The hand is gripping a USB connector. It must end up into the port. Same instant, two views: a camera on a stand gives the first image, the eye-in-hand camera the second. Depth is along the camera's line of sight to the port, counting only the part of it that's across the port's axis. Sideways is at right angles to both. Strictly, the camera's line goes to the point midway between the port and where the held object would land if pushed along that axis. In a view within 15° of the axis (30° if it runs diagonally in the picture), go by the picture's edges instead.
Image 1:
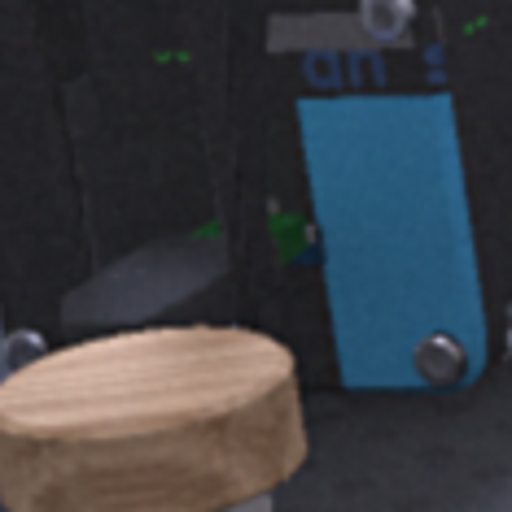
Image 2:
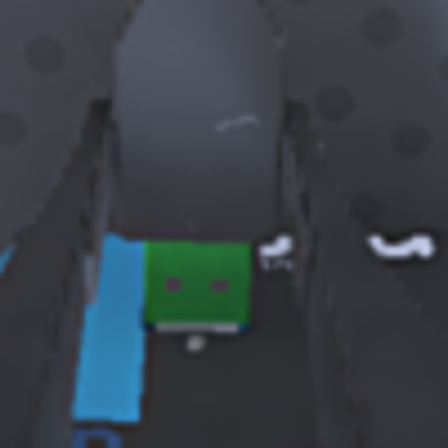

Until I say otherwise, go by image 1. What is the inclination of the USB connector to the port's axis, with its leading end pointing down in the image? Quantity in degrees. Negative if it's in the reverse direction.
0.0
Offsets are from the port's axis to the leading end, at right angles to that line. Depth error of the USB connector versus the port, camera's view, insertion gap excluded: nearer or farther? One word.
nearer
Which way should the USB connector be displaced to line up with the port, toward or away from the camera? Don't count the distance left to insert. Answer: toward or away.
away
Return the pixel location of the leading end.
[266, 231]
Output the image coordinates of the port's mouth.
[278, 245]
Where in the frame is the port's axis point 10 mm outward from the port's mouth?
[240, 270]
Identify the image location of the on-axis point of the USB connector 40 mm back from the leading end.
[107, 337]
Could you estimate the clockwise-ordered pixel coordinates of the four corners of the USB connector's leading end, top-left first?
[221, 214], [305, 214], [310, 248], [227, 247]
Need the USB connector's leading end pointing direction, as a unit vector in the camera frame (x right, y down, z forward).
[0.50, -0.35, 0.79]
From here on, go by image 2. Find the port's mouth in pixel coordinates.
[196, 318]
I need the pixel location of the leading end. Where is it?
[196, 314]
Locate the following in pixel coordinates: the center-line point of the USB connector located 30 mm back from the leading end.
[198, 80]
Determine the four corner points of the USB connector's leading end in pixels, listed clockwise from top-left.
[145, 303], [247, 304], [248, 326], [144, 325]
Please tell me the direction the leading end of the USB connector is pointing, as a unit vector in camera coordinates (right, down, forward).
[-0.02, 0.94, 0.34]
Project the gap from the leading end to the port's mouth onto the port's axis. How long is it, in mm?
2.4 mm
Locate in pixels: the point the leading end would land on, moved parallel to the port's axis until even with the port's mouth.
[196, 331]
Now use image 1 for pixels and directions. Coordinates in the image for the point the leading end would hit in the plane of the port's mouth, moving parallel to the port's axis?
[275, 224]
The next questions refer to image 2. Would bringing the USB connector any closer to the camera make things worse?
Yes
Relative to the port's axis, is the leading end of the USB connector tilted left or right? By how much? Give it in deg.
0.0°
